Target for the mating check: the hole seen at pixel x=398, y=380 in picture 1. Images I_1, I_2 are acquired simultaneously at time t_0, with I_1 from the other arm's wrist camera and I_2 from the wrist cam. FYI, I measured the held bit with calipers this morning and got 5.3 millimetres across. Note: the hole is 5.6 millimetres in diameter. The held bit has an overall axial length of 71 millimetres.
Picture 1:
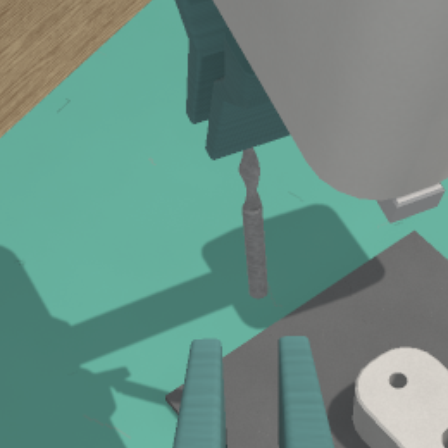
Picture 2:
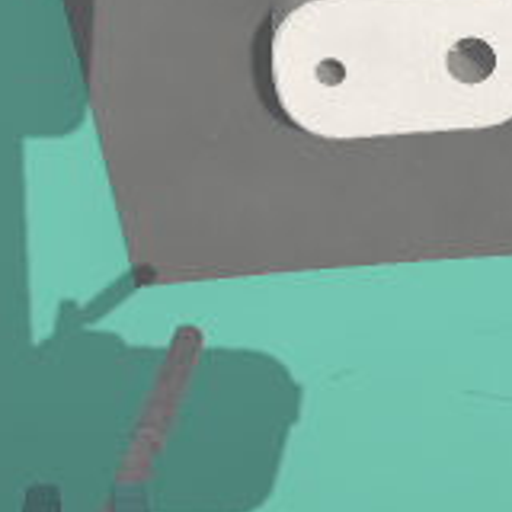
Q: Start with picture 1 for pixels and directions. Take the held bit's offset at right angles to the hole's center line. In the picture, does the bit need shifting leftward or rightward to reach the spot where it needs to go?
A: It needs shifting rightward.

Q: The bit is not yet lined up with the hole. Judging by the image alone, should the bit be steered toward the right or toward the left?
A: Toward the right

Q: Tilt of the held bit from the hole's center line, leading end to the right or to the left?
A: Right

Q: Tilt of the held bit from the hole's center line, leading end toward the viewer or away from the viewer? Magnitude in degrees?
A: 8° toward

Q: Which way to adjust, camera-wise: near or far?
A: Near.

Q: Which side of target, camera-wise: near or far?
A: Far.
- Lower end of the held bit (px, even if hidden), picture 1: [258, 293]
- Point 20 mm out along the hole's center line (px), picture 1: [403, 345]
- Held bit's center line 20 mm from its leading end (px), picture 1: [254, 240]
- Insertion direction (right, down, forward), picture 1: [0.06, 0.50, 0.86]
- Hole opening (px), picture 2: [330, 72]
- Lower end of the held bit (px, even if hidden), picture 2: [189, 335]
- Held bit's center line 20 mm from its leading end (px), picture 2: [163, 400]
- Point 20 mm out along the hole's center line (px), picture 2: [335, 114]
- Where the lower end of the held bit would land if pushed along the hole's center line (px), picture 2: [203, 223]
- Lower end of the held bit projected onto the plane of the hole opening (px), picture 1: [263, 368]

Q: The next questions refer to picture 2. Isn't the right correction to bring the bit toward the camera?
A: Yes

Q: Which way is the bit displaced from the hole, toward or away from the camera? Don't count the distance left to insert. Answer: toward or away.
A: away
